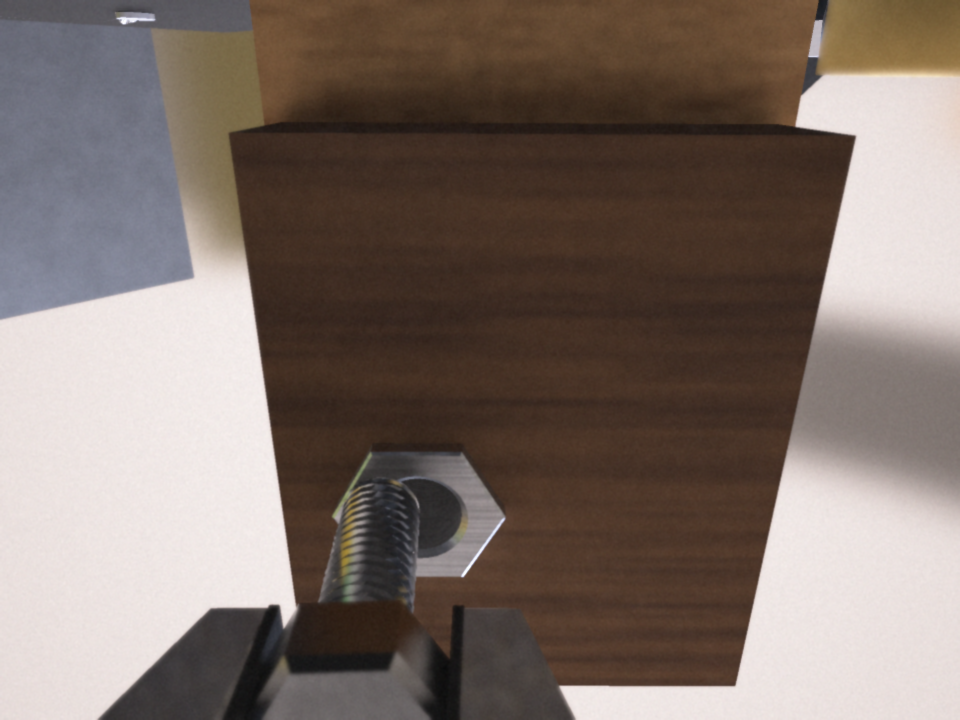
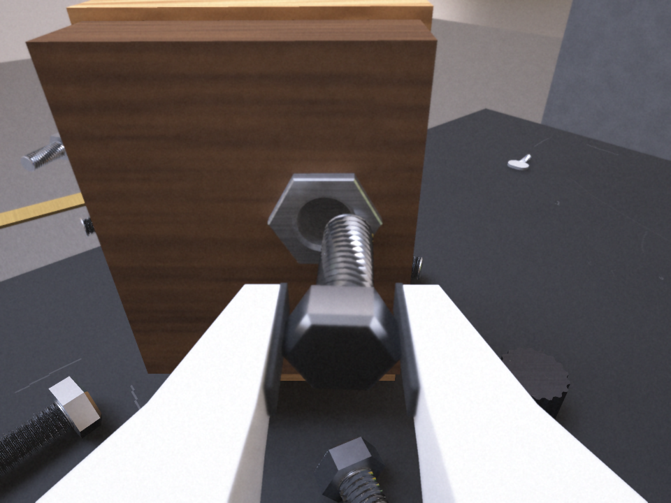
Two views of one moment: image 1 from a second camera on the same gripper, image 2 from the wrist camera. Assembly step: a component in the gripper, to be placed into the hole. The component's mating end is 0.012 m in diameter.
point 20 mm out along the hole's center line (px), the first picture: [404, 612]
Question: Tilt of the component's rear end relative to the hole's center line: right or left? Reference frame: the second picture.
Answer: left
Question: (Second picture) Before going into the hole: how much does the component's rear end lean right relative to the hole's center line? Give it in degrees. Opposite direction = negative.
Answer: -2.7
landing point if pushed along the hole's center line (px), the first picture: [382, 506]
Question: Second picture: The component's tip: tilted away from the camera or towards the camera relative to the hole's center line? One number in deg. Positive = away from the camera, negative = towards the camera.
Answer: -0.8
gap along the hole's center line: 0.4 mm
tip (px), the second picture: [348, 233]
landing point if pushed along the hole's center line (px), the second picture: [348, 232]
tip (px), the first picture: [382, 508]
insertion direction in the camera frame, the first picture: [0.00, -0.40, 0.92]
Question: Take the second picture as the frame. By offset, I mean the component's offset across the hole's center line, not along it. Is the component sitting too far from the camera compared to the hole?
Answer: Yes
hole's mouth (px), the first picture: [418, 518]
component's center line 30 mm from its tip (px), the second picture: [342, 322]
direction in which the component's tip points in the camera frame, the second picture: [0.05, -0.60, 0.80]
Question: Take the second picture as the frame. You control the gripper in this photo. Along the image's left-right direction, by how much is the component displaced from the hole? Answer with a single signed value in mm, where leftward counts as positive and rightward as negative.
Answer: -5.6 mm
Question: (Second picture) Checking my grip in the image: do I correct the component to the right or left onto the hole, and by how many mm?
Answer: Left, 5.6 mm
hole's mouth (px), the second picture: [324, 224]
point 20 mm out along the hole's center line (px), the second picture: [321, 277]
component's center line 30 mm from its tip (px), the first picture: [357, 662]
